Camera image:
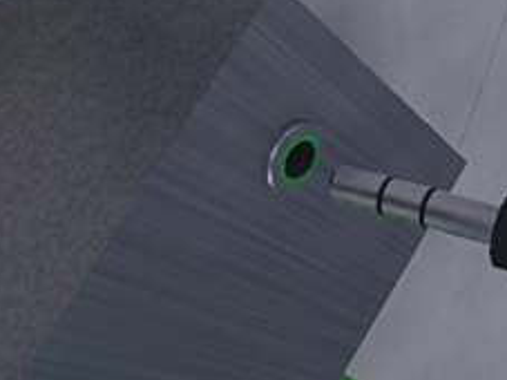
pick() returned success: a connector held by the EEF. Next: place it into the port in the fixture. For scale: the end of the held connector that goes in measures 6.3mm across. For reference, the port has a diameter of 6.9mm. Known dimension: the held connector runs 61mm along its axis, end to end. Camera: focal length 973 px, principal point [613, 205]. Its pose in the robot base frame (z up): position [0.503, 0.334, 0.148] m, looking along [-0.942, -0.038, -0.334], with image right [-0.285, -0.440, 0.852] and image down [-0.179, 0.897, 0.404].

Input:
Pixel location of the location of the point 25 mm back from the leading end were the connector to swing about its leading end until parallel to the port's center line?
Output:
[458, 246]

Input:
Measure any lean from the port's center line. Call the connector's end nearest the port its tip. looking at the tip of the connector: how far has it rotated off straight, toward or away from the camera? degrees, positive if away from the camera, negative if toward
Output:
-6°

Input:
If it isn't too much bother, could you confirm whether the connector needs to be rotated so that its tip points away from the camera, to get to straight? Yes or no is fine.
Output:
Yes

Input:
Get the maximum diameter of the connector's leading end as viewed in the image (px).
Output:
27 px

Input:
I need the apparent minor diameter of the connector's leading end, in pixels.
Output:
13 px

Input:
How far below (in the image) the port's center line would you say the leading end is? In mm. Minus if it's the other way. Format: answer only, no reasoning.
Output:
1

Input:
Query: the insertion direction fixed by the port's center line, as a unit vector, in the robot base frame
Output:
[0.00, 0.00, -1.00]

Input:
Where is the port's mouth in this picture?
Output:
[299, 159]

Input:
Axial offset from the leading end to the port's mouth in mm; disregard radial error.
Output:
9 mm

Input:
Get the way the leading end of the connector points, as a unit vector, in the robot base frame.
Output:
[0.12, 0.19, -0.98]

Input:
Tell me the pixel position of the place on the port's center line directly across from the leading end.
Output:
[339, 180]

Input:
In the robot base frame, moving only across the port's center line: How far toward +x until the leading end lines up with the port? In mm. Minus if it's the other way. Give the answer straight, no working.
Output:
-1

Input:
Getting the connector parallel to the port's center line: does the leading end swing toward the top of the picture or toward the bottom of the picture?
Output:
Up

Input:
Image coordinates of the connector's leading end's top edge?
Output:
[340, 169]

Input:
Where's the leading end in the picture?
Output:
[336, 182]

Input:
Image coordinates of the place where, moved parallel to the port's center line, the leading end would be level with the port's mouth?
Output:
[296, 161]

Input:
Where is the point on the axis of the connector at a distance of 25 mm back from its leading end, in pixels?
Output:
[476, 220]

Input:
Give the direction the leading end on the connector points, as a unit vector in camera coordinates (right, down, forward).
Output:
[-0.95, -0.25, 0.21]

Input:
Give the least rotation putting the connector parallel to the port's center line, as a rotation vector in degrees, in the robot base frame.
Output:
[-11, 7, 0]
